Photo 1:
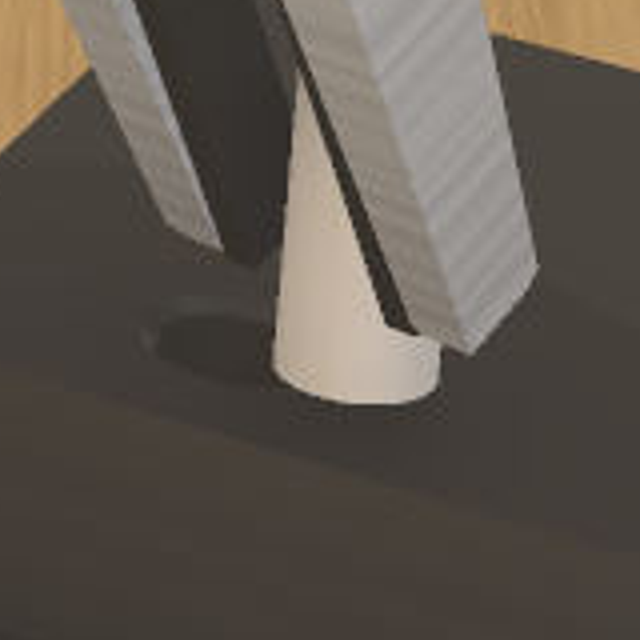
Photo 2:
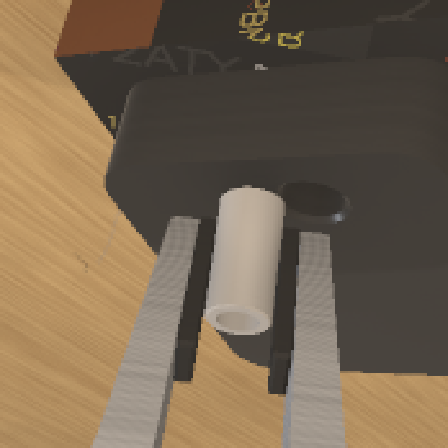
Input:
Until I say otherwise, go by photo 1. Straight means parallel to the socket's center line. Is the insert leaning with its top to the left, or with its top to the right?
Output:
Top to the left

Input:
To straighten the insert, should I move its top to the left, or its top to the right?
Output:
Top to the right

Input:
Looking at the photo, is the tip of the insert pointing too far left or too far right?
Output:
It's pointing too far right.

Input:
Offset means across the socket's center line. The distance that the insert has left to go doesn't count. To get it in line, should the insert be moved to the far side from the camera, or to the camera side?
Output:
To the far side from the camera, 4 mm.

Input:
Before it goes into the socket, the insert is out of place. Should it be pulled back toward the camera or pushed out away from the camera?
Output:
Pushed out

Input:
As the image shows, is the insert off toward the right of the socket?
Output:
Yes

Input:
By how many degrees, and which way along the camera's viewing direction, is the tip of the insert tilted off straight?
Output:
2.6° toward the camera

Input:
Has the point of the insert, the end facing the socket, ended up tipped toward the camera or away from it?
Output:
Toward the camera

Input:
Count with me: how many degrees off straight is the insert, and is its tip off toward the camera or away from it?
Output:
2.6 degrees, toward the camera.
